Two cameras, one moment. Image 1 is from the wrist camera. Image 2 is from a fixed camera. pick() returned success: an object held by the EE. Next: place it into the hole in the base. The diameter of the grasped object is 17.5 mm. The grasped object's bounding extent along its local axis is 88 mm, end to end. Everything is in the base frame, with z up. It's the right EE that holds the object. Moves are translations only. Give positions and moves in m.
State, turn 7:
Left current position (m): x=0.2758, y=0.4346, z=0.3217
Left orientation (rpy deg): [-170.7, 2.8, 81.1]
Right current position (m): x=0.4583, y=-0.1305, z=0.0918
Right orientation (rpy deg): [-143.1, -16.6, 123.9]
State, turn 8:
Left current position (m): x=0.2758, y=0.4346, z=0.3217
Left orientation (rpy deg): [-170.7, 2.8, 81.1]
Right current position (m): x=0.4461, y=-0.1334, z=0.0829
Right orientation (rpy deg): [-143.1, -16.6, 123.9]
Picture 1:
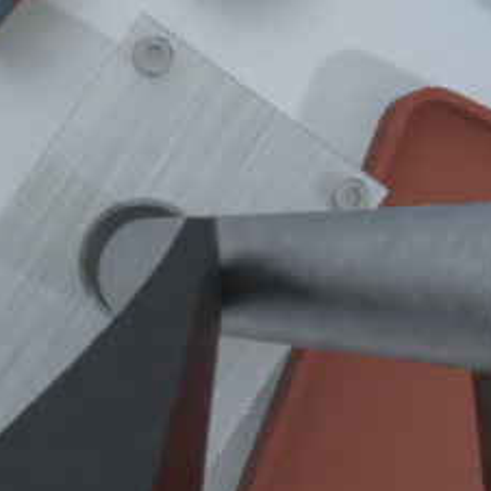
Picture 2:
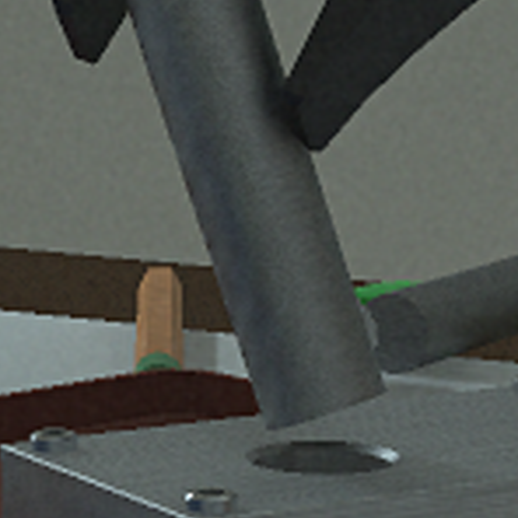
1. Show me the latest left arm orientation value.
[-170.7, 2.8, 81.1]
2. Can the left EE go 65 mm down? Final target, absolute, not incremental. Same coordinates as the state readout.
x=0.2758, y=0.4346, z=0.2567
